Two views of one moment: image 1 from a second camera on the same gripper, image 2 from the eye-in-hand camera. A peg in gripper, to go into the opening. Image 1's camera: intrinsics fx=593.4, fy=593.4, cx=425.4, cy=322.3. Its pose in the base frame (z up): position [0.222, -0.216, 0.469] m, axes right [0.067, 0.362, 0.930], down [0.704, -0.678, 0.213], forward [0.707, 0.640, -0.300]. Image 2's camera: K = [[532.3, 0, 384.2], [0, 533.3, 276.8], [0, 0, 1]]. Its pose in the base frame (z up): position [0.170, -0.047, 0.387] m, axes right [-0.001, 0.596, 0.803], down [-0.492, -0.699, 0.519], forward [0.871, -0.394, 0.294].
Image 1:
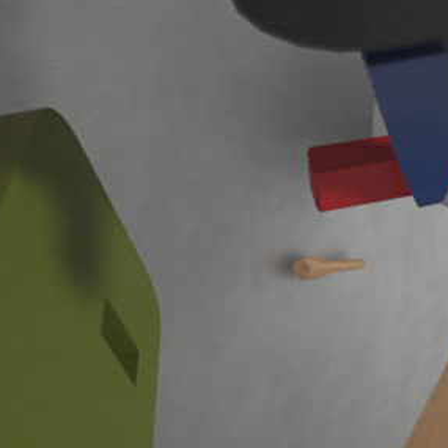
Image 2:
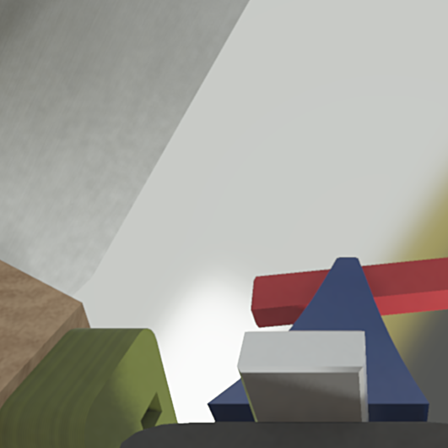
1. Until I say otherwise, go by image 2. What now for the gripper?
Swing the peg's back end 6° down in the image, pivoting on its leading end. Roll it 16° clockwise, as seen from its back end. Shift the peg 30.7 mm down in the image and 22.5 mm away from the camera. Then push it straight in.
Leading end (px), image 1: (311, 181)
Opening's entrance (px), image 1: (121, 342)
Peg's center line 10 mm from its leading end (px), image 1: (358, 173)
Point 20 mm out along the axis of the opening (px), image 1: (252, 312)
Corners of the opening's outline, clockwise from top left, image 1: (106, 296), (139, 350), (135, 387), (99, 333)
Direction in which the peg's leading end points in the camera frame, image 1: [-0.94, 0.22, -0.24]
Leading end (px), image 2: (254, 302)
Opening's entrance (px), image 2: (151, 416)
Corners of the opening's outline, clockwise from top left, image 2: (156, 391), (162, 411), (146, 441), (140, 421)
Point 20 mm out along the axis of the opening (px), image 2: (220, 415)
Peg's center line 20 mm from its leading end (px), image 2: (331, 294)
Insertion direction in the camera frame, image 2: [-1.00, 0.00, 0.00]
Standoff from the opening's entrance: 34.2 mm
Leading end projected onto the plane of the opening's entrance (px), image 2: (122, 302)
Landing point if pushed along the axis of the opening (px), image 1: (142, 215)
